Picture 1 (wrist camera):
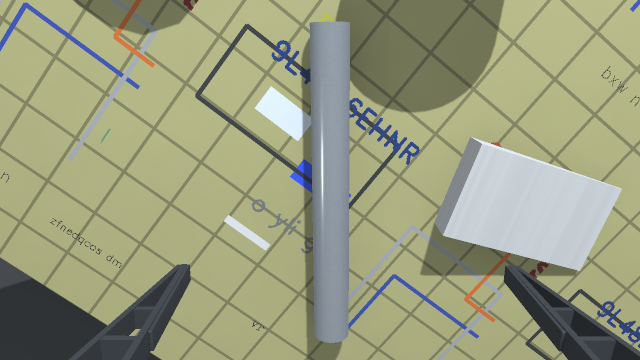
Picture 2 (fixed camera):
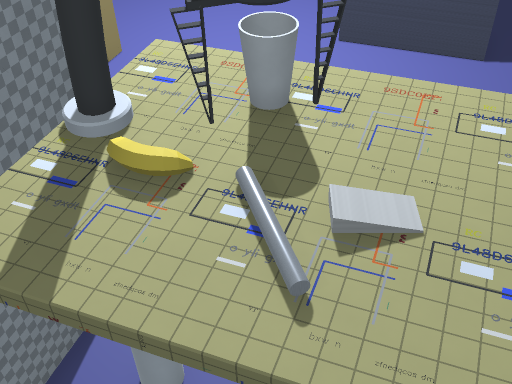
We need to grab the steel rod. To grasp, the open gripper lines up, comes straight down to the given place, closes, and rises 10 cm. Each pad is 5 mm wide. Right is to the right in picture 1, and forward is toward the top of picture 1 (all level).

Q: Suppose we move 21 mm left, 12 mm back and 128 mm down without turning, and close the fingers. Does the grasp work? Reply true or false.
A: true

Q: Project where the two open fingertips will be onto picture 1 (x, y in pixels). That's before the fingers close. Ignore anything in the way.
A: (210, 190) and (380, 190)

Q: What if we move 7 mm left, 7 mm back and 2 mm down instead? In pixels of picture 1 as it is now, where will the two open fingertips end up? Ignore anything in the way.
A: (170, 291) and (477, 292)

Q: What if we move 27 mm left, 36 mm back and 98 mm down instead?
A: (189, 251) and (374, 252)

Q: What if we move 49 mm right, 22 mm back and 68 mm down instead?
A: (342, 249) and (553, 250)

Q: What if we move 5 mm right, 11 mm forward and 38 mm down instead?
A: (227, 199) and (482, 201)

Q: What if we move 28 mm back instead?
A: (196, 355) and (495, 355)

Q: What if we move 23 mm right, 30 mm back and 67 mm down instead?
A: (283, 268) and (494, 269)
